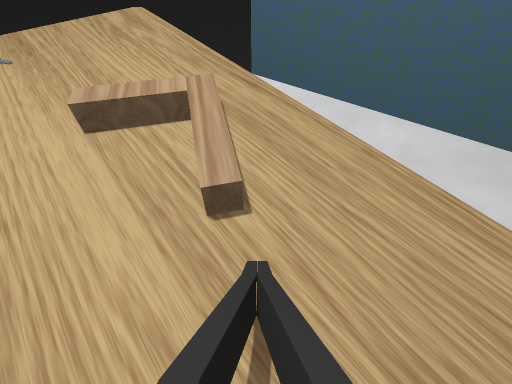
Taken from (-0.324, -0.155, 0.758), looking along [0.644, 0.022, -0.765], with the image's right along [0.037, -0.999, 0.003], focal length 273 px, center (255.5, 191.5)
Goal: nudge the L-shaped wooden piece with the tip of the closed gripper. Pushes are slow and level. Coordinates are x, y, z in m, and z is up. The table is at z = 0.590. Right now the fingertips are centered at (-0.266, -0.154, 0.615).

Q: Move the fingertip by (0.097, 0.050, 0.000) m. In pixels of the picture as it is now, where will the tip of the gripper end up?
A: (196, 155)

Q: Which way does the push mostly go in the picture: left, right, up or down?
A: up

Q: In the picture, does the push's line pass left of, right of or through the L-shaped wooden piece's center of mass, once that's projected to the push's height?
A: Through it

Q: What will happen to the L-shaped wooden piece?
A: It slides along with almost no turn.

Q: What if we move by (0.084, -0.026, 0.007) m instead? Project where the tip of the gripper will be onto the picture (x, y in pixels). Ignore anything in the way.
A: (297, 163)

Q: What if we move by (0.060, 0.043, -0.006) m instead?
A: (198, 198)

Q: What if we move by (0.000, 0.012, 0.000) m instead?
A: (234, 279)
